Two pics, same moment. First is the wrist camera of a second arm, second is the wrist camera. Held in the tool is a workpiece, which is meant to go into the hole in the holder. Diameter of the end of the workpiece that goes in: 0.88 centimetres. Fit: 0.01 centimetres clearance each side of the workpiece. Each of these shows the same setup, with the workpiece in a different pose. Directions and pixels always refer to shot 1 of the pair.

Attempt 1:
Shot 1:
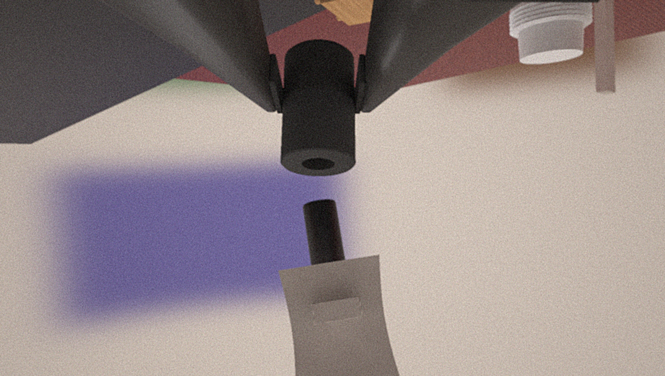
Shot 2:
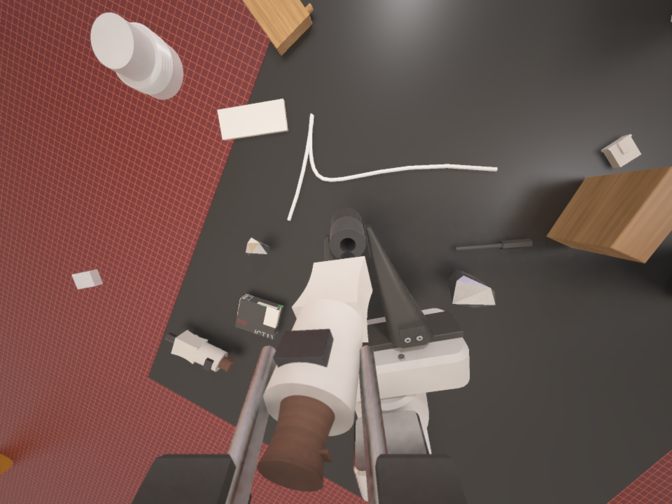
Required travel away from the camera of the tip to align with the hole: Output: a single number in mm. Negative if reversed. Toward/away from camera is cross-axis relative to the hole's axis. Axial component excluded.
1.7

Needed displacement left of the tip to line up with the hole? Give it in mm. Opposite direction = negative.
0.4

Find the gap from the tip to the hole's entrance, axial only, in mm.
11.7 mm

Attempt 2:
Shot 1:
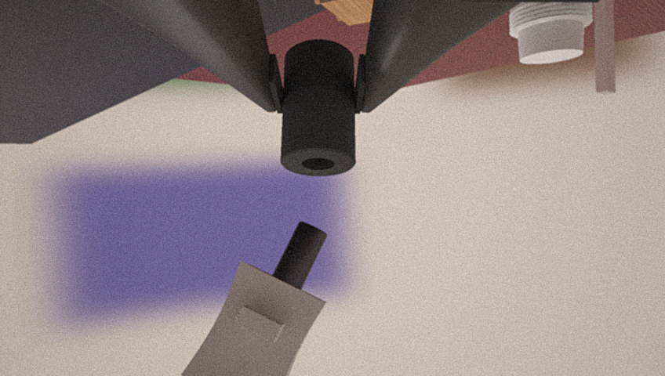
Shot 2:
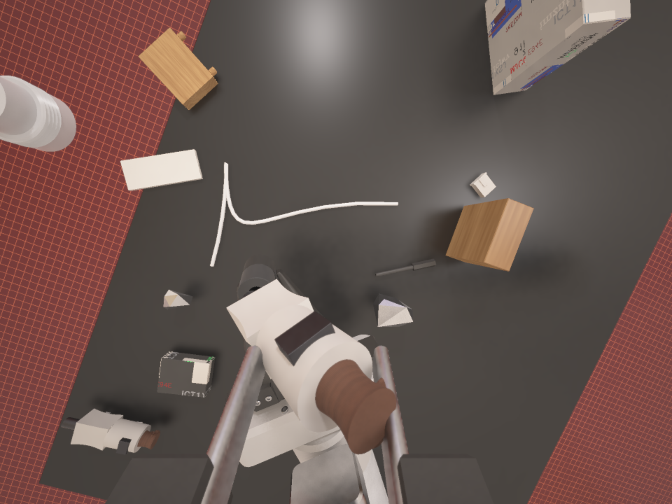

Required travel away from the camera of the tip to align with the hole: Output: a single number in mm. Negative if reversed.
-7.0

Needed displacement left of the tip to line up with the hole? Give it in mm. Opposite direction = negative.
-1.0

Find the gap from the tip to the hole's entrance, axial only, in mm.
16.2 mm
